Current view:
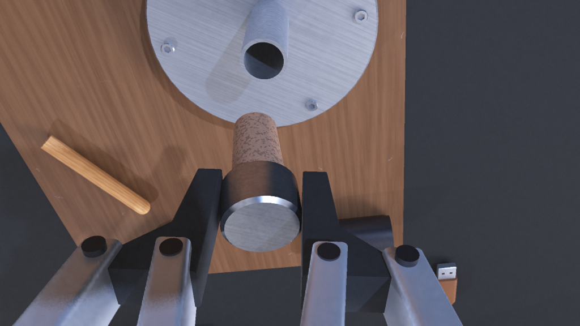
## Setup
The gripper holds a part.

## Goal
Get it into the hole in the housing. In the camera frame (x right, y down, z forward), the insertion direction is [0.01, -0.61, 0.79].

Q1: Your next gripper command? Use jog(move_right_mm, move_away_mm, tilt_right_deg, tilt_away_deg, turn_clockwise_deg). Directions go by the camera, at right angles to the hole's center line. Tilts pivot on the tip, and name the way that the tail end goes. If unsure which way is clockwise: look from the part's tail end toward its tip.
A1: jog(0.1, -1.7, -7, -3, 0)

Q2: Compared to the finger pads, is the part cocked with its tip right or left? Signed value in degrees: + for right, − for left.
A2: -7

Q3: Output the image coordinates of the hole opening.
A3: (263, 61)

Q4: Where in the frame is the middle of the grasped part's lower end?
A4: (255, 129)

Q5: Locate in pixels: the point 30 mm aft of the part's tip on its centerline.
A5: (260, 202)

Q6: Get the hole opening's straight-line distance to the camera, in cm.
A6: 17.4 cm

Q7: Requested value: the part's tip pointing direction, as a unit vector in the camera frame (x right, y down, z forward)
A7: [-0.10, -0.66, 0.74]

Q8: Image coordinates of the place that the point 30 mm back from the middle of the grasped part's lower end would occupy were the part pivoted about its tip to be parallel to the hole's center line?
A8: (246, 197)

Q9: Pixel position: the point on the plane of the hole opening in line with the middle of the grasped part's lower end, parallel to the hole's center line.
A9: (263, 65)
